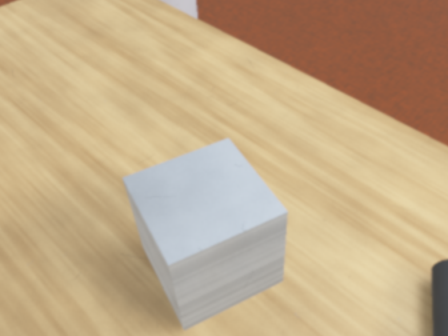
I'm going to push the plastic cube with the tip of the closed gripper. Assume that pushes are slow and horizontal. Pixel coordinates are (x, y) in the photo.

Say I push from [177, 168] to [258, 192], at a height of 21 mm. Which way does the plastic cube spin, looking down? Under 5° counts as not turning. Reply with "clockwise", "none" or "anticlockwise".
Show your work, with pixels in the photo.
In the photo, it goes mostly right.
The center of mass is at [207, 232]. Projected to the push's height, it's at [207, 237].
The push's line passes above the center of mass.
Pushing right, above the center of mass, turns it clockwise.
Answer: clockwise
